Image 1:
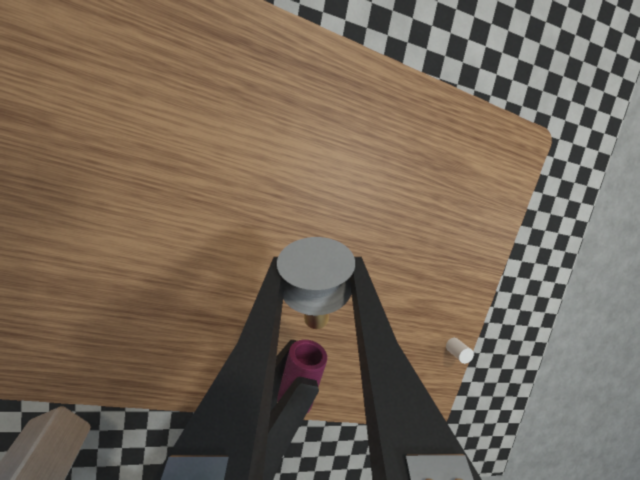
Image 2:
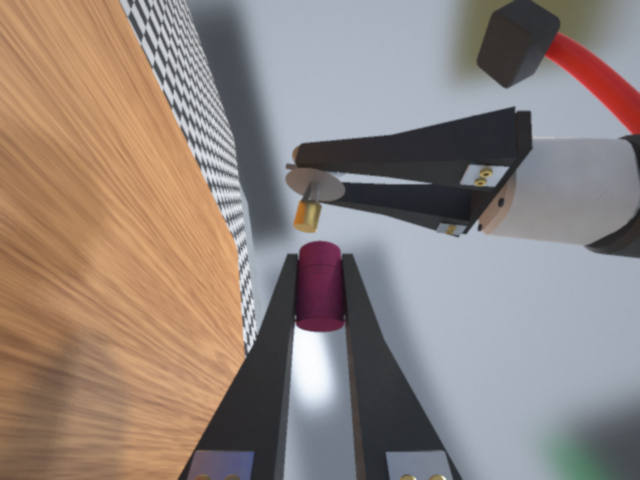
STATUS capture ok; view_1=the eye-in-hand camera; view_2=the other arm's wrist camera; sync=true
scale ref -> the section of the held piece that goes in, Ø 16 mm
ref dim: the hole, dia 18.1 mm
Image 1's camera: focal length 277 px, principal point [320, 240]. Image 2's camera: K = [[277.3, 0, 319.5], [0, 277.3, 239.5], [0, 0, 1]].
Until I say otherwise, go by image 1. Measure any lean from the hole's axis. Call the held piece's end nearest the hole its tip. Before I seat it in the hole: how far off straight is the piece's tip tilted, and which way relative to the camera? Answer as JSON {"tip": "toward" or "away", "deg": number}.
{"tip": "away", "deg": 17}
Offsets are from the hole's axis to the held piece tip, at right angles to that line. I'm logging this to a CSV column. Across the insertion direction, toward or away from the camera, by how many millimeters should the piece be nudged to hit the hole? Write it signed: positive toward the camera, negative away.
10.3
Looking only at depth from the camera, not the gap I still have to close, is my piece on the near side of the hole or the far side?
It's on the far side.
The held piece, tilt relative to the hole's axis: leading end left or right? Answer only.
right
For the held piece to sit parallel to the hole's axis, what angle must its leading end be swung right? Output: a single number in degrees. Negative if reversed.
-10
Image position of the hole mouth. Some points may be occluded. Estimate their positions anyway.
[308, 353]
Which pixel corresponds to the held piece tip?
[316, 319]
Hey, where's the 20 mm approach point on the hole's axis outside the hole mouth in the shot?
[315, 329]
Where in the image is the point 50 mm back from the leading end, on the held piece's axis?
[316, 263]
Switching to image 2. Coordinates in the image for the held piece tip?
[304, 228]
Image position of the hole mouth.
[320, 252]
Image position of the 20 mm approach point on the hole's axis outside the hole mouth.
[320, 226]
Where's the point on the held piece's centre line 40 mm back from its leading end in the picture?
[317, 176]
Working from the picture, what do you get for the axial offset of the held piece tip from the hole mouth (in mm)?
19.9 mm
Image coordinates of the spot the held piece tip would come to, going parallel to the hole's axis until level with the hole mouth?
[303, 254]
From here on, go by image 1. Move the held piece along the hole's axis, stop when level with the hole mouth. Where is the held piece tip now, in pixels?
[309, 341]
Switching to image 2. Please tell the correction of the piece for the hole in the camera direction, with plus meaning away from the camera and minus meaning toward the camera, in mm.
-2.9 mm
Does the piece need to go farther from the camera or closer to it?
Closer to the camera, by 2.9 mm.
